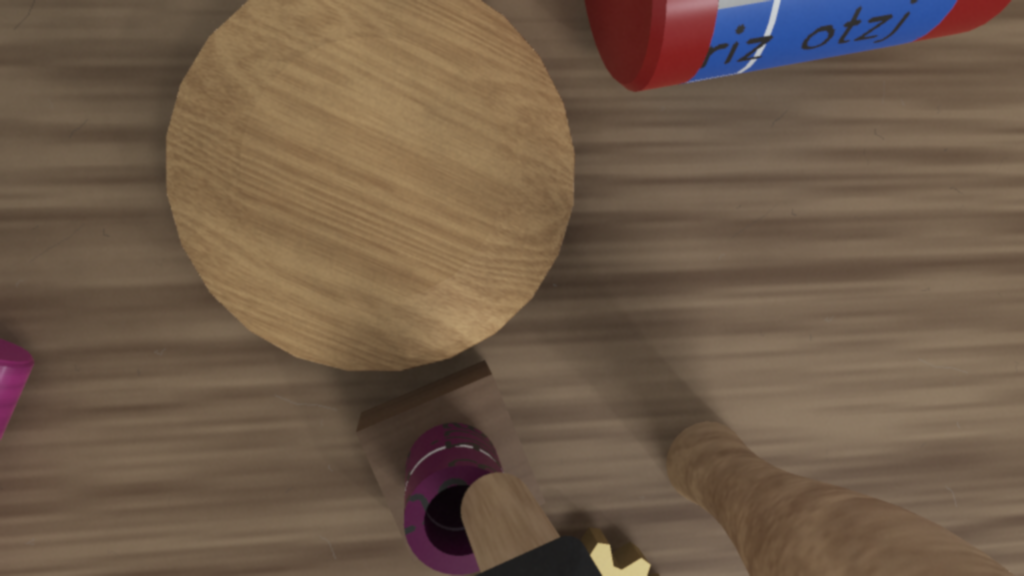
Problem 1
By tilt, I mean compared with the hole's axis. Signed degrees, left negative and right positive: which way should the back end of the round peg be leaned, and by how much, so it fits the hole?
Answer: -4°

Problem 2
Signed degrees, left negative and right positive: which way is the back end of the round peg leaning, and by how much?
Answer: +4°

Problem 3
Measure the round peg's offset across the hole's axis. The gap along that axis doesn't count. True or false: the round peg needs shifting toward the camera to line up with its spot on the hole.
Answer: False

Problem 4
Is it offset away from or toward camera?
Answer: Toward

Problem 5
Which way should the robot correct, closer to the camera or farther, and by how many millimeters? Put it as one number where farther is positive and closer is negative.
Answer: +1.5 mm

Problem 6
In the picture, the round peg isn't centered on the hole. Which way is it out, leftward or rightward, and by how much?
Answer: Rightward, 7.0 mm

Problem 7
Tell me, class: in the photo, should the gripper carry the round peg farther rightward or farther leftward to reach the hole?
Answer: It should carry it farther leftward.
